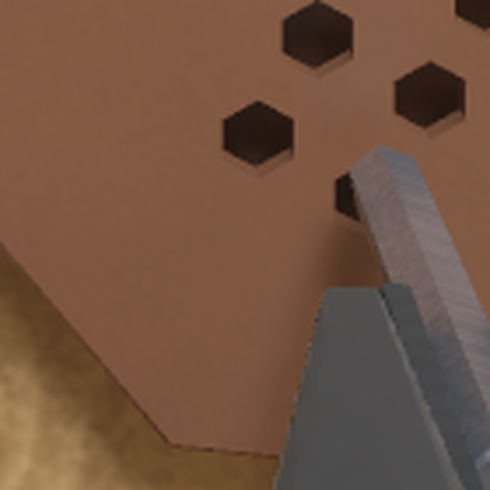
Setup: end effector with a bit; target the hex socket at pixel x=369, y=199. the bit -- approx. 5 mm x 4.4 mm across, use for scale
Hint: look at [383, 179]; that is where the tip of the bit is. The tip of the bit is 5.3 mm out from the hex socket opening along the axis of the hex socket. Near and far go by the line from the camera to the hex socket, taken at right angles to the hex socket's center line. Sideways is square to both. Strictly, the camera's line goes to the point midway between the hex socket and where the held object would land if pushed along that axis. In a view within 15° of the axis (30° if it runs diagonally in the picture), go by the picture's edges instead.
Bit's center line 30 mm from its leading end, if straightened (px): [453, 361]
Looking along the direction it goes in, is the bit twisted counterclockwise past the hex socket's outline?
Yes.
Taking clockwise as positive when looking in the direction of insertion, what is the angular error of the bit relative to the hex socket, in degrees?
-10°
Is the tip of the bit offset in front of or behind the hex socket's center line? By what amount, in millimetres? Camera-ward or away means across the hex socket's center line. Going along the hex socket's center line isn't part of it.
In front, 3 mm
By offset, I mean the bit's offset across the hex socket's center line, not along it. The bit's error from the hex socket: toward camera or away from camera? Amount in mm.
Toward camera, 3 mm.
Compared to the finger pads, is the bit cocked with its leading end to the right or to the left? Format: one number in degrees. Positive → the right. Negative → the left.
-1
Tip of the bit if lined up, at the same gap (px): [379, 226]
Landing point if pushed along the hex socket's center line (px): [373, 153]
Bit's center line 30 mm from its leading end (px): [458, 363]
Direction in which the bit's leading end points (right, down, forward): [0.00, -0.20, 0.98]
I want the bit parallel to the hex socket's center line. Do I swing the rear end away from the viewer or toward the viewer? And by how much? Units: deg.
0 degrees
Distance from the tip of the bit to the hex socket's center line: 3 mm
